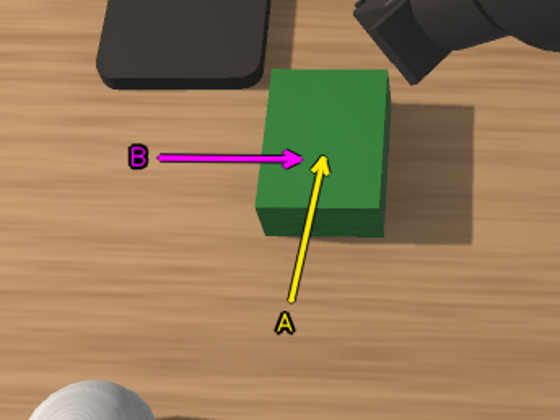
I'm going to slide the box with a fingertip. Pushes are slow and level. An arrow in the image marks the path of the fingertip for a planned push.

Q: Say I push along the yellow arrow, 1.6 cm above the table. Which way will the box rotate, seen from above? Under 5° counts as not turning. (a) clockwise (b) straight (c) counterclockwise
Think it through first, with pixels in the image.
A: The push goes from [291, 300] to [323, 158].
In the image, it goes mostly up.
The center of mass is at [327, 152]. Projected to the push's height, it's at [326, 148].
The push's line passes through the center of mass.
Pushing up, through the center of mass, slides it with almost no turn.
Answer: b
